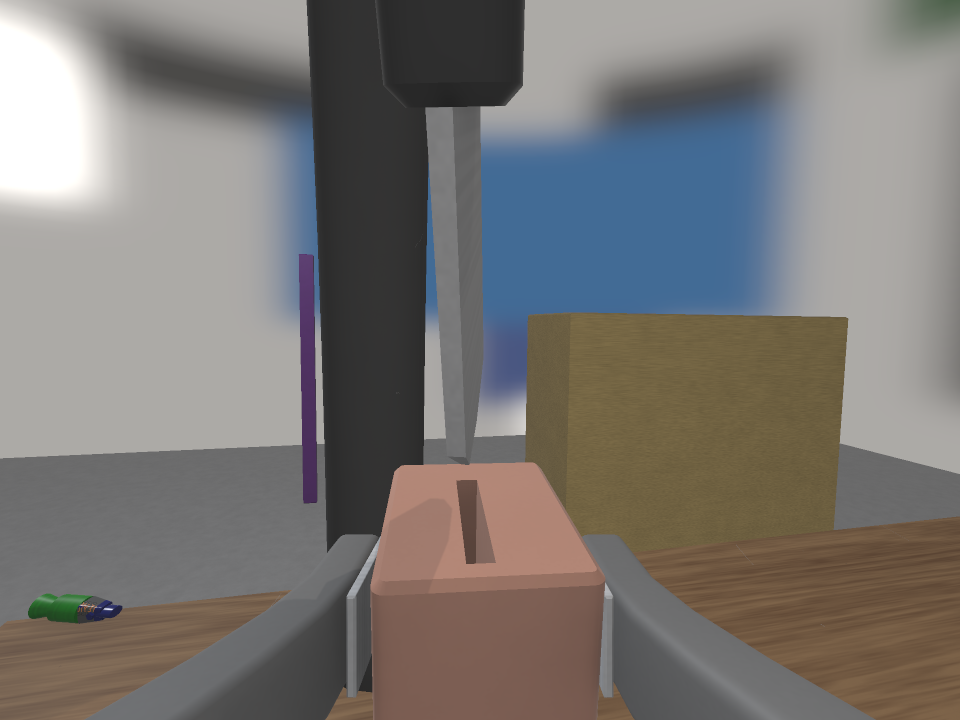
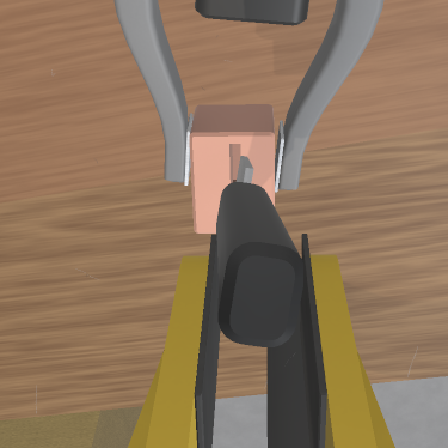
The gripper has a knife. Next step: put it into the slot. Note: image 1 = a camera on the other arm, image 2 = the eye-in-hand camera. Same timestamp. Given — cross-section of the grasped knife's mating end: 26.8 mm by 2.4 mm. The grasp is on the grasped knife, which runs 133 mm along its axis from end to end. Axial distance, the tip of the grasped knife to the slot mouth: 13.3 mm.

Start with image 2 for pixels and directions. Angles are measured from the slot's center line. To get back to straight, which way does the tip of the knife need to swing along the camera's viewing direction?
Toward the camera
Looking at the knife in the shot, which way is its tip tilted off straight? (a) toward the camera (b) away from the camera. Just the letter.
b
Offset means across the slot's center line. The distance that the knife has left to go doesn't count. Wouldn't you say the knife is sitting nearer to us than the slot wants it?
Yes
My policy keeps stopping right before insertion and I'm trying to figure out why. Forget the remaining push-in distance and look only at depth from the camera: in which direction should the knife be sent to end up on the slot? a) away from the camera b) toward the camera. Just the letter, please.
a
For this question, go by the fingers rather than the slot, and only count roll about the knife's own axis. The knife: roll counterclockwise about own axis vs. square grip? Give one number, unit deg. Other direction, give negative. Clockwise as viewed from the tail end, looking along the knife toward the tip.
-10
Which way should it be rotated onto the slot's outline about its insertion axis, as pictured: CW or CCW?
CCW
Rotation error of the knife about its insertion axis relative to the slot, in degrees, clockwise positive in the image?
+11
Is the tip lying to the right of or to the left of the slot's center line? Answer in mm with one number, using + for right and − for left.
+0.6
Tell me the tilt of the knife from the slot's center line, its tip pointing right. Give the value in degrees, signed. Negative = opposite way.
-2
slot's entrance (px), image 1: [472, 514]
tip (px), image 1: [469, 441]
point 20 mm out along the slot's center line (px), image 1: [474, 397]
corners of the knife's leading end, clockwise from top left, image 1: [469, 420], [476, 420], [469, 464], [461, 464]
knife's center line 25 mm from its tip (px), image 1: [464, 291]
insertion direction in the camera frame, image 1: [-0.01, 0.99, 0.15]
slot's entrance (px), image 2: [235, 178]
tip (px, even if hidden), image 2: [236, 191]
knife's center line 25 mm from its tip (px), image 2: [239, 201]
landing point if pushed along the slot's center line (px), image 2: [237, 174]
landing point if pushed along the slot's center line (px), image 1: [468, 519]
